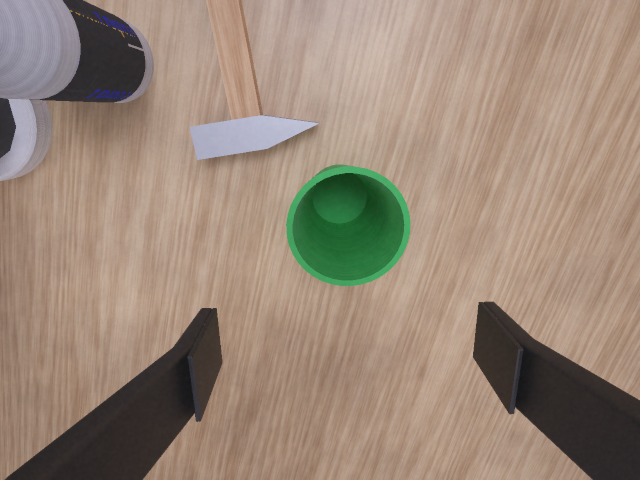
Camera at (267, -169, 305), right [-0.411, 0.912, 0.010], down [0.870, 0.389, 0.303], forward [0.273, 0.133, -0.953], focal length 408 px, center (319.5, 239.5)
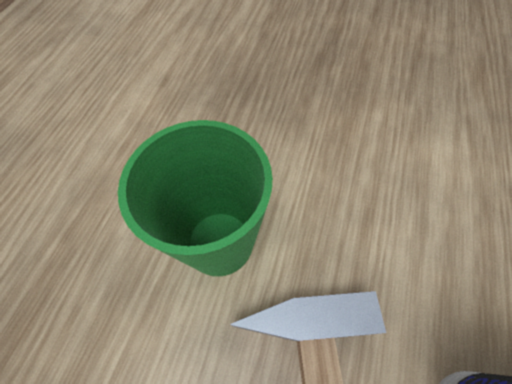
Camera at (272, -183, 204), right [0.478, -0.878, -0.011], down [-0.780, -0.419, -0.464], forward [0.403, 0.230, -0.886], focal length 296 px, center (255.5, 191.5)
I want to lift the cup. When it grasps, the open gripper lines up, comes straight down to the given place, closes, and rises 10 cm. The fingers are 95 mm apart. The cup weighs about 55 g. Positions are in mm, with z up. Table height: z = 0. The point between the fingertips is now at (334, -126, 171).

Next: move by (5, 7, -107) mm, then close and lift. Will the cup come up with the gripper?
Yes

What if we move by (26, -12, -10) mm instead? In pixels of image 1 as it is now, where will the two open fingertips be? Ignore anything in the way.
(176, 364) and (409, 359)

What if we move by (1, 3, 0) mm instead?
(227, 340) and (481, 334)

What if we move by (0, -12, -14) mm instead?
(200, 306) and (436, 300)

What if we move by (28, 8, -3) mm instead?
(215, 395) and (453, 389)

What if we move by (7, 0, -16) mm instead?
(222, 329) and (452, 324)

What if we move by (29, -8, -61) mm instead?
(212, 312) and (391, 308)

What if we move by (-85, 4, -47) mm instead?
(321, 119) and (543, 115)
